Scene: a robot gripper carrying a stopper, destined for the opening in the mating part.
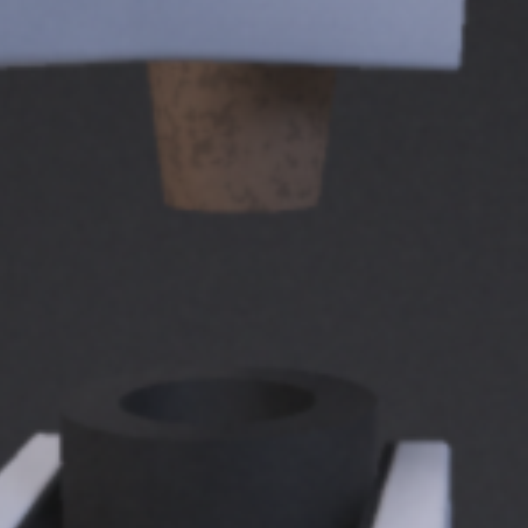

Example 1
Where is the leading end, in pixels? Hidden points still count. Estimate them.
(241, 202)
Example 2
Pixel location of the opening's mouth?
(217, 400)
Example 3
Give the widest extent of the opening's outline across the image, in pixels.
198 px
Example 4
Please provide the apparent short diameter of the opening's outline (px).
46 px
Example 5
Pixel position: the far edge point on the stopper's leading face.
(241, 193)
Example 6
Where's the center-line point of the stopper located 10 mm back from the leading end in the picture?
(242, 83)
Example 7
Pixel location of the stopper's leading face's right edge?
(318, 201)
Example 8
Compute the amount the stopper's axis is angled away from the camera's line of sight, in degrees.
83°
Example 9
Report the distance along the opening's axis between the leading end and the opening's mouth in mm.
16.7 mm
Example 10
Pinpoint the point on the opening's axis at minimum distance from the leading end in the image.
(216, 204)
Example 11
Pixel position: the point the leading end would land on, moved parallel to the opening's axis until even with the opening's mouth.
(242, 396)
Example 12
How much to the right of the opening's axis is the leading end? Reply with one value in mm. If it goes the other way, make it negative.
2.2
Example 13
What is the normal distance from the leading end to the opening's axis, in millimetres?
2.6 mm
